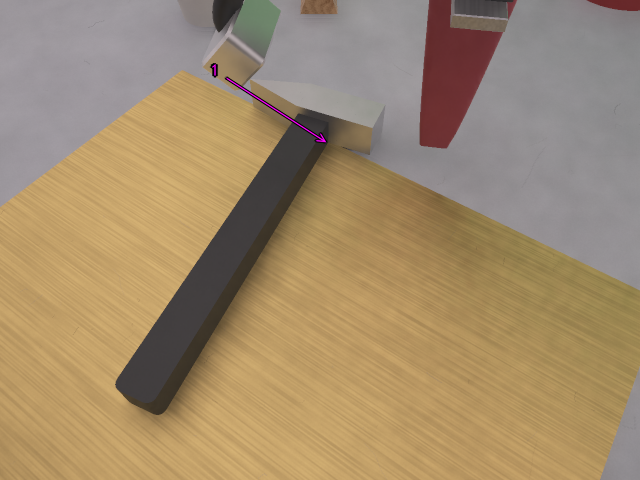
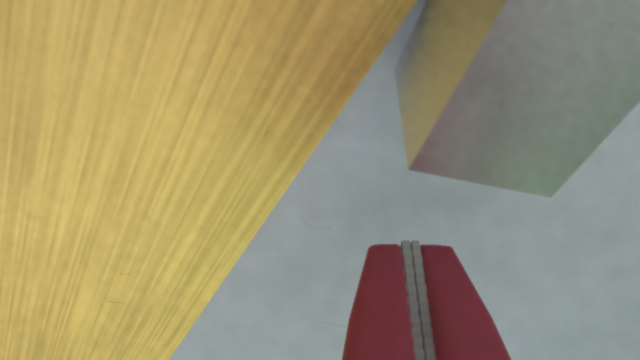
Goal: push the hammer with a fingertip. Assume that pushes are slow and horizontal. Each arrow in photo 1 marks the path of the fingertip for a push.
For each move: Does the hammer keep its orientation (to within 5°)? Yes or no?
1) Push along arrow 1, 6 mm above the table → No
